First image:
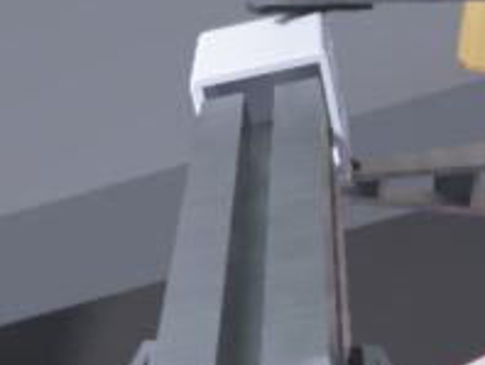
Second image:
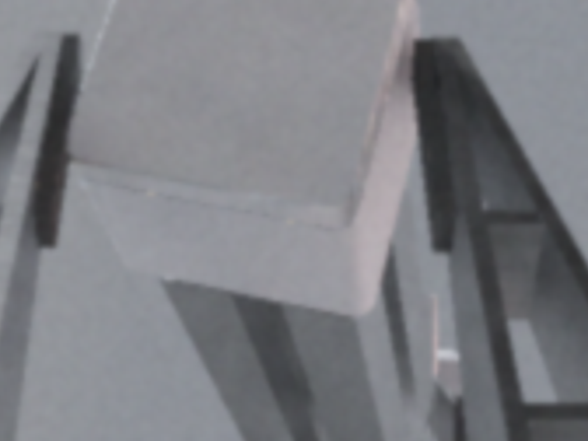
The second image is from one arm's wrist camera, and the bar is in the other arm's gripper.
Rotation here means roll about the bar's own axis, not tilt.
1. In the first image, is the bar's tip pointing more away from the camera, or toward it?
away
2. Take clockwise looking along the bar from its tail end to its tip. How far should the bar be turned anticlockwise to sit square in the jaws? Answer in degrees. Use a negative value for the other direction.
-14
